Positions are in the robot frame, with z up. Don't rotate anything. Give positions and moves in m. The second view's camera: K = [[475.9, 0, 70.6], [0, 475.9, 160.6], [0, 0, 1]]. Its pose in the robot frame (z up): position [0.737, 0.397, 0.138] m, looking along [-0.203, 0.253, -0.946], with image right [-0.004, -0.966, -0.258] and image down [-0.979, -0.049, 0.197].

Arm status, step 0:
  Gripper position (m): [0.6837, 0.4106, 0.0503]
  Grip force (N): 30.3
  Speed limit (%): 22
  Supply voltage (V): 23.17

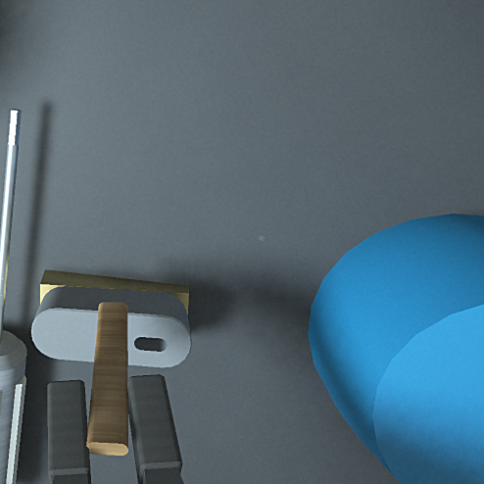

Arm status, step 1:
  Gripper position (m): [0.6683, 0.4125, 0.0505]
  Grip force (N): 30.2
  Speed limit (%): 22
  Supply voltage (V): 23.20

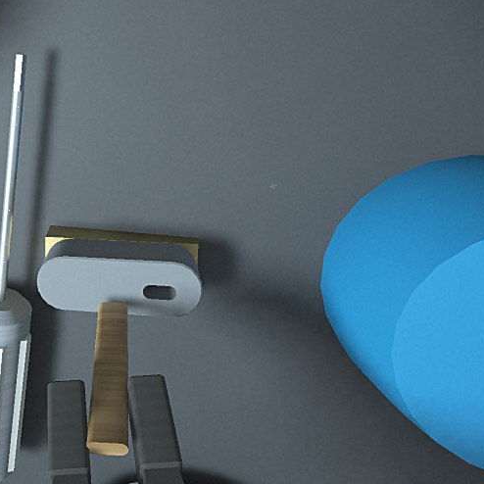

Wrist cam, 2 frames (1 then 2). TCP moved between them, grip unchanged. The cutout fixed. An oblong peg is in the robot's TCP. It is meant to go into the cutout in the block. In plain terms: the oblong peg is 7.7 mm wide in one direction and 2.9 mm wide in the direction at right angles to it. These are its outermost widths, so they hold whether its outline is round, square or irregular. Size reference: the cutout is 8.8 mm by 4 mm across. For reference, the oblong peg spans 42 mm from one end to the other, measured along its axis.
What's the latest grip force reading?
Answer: 30.2 N
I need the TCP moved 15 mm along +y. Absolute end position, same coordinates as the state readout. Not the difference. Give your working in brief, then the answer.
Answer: Now at [0.6683, 0.4125, 0.0505]
Move by [0.0000, 0.0150, 0.0000]
x: 0.6683 + 0.0000 = 0.6683
y: 0.4125 + 0.0150 = 0.4275
z: 0.0505 + 0.0000 = 0.0505
Answer: [0.6683, 0.4275, 0.0505]
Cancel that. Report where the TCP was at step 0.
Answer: [0.6837, 0.4106, 0.0503]
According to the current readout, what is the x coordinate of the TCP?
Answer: 0.6683
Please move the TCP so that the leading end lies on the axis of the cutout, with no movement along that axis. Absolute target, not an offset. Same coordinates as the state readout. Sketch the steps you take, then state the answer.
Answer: Now at [0.6683, 0.4125, 0.0505]
Move by [0.0038, -0.0120, -0.0015]
x: 0.6683 + 0.0038 = 0.6721
y: 0.4125 - 0.0120 = 0.4005
z: 0.0505 - 0.0015 = 0.0490
Answer: [0.6721, 0.4005, 0.0490]
